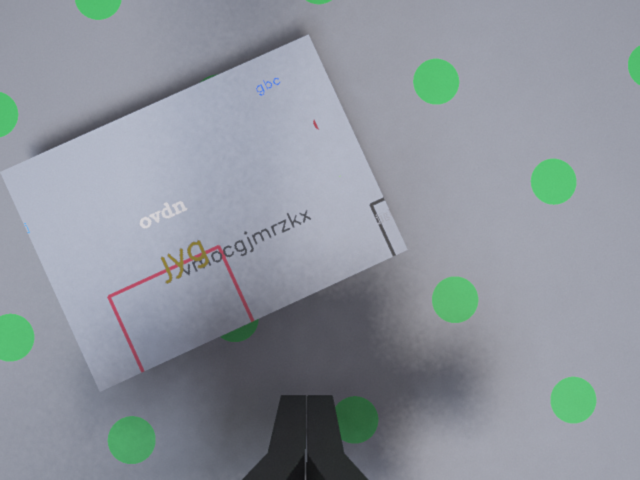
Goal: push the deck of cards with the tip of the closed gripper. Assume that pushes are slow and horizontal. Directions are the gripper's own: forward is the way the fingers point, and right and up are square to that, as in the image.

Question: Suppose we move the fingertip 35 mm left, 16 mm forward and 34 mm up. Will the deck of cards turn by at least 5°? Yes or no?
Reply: Yes

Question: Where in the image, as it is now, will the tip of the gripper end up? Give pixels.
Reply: (184, 290)
